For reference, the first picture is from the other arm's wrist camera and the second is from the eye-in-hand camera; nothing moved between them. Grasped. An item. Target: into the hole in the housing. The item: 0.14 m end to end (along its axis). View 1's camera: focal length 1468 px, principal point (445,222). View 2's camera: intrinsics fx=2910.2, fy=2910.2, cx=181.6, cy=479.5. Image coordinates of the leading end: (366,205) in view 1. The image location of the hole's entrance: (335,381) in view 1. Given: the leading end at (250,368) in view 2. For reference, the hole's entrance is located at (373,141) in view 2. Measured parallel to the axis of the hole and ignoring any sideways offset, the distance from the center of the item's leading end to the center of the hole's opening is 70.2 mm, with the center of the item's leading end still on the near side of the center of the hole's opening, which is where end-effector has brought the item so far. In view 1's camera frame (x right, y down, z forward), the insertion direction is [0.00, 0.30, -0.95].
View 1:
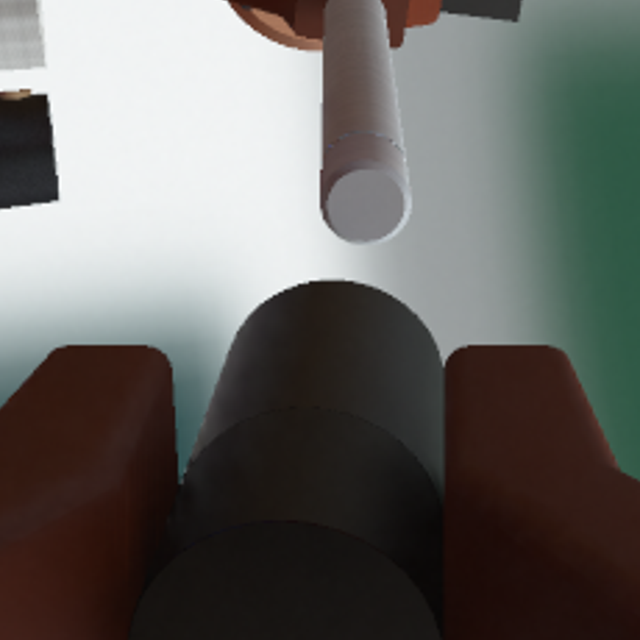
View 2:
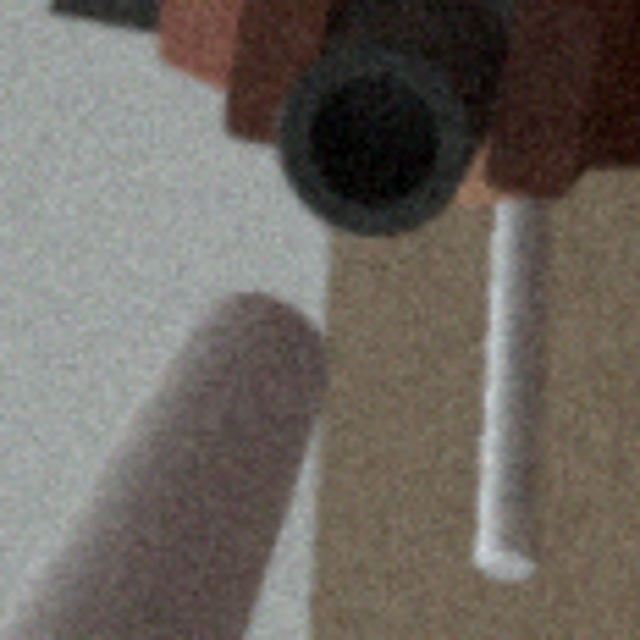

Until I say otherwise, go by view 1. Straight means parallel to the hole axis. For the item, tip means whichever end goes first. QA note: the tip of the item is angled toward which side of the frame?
Right
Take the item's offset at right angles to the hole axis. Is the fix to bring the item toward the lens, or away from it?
Toward the lens, 4.7 mm.
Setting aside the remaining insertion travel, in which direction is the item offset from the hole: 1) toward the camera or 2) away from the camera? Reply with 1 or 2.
2
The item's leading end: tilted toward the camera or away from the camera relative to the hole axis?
Away
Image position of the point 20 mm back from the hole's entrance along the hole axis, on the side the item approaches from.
(348,303)
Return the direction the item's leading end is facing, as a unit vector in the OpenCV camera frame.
[0.07, 0.37, -0.93]
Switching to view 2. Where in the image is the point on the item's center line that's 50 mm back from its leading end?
(173,534)
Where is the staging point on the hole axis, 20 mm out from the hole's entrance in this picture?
(343,182)
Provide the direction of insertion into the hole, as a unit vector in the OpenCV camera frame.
[0.20, -0.30, 0.93]
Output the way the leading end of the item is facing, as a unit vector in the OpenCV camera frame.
[0.12, -0.25, 0.96]
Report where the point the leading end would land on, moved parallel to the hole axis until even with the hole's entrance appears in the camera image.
(373,186)
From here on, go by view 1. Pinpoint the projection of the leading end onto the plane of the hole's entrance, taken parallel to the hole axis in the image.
(327,426)
